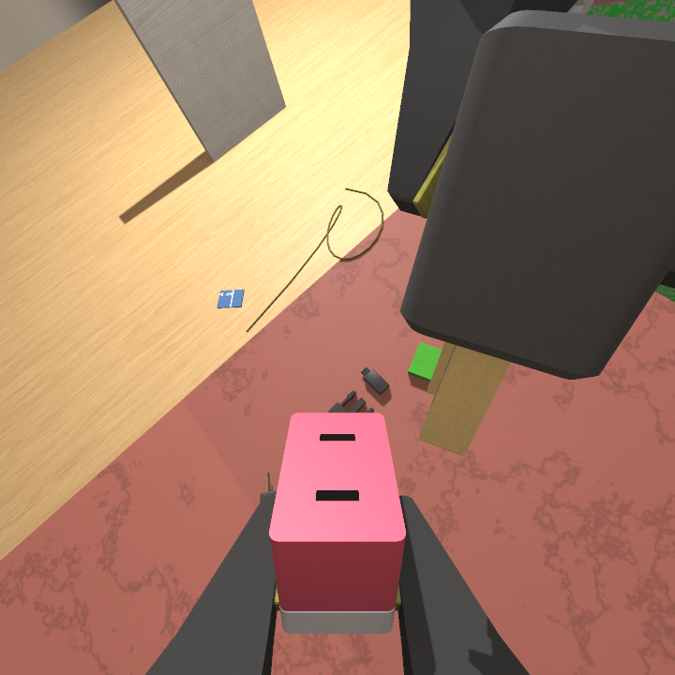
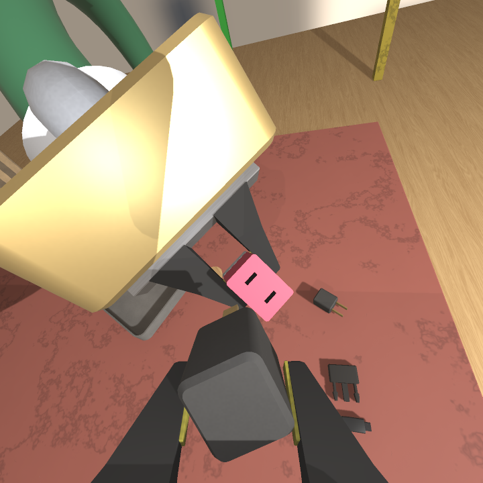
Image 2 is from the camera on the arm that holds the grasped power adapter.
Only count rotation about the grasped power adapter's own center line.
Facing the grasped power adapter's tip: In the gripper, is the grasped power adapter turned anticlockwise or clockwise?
Clockwise

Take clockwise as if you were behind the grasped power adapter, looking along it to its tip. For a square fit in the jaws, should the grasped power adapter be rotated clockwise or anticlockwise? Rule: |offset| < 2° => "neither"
Clockwise

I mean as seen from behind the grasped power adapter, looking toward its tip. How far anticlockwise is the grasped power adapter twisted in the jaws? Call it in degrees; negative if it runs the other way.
+26.5

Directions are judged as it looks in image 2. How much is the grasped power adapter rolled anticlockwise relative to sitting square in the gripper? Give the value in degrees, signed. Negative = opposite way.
+26.5
